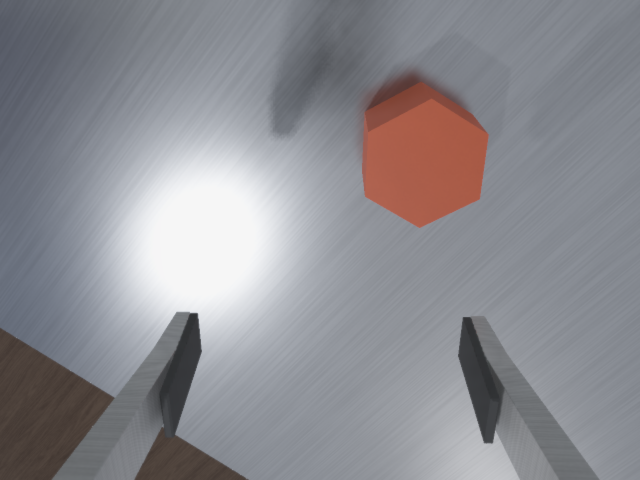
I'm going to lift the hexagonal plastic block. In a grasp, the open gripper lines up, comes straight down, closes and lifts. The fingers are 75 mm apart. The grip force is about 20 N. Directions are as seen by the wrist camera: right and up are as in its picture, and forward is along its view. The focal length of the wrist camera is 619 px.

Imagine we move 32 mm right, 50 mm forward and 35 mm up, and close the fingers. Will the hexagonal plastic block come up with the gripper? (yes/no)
no
